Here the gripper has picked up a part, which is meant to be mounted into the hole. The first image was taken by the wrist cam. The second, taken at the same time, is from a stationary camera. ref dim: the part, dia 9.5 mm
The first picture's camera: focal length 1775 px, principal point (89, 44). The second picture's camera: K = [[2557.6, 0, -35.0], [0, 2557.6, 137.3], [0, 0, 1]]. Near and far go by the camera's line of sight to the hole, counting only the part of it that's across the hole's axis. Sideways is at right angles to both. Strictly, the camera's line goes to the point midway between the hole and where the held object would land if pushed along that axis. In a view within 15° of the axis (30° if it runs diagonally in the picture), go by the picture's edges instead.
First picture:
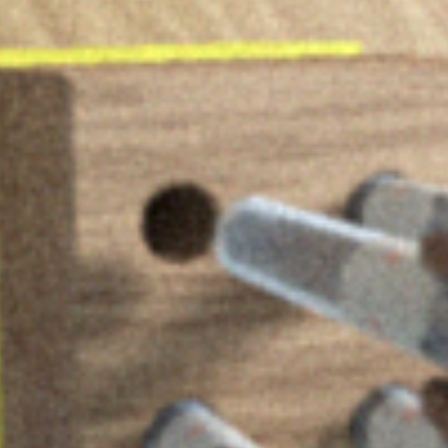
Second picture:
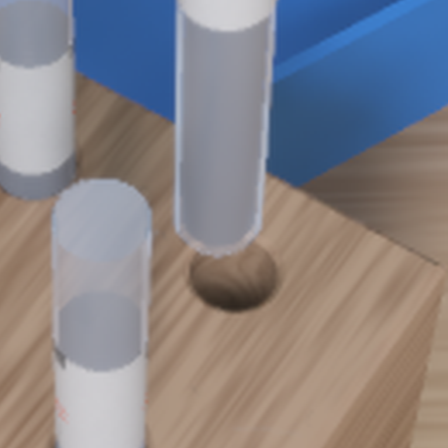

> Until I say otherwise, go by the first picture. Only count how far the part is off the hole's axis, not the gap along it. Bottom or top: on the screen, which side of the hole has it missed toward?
top
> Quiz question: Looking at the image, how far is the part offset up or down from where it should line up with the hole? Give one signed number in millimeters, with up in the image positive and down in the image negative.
+2 mm
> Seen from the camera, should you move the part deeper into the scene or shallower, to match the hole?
Shallower
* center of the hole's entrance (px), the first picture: (180, 225)
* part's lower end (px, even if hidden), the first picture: (250, 237)
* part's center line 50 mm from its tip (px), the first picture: (427, 303)
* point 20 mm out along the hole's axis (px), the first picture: (226, 243)
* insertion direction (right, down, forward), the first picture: [-0.21, -0.01, 0.98]
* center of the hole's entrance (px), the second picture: (233, 270)
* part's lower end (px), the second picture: (217, 222)
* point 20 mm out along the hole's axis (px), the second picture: (242, 169)
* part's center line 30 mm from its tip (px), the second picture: (224, 55)
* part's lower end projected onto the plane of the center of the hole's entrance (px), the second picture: (212, 297)
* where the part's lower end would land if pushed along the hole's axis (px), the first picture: (214, 223)
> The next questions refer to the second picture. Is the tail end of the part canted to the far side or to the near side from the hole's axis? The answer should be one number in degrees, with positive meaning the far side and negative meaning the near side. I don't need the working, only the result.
-1
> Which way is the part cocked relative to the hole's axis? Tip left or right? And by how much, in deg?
right, 1 deg
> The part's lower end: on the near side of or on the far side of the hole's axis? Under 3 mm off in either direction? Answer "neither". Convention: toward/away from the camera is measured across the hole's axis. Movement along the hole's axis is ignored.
near side
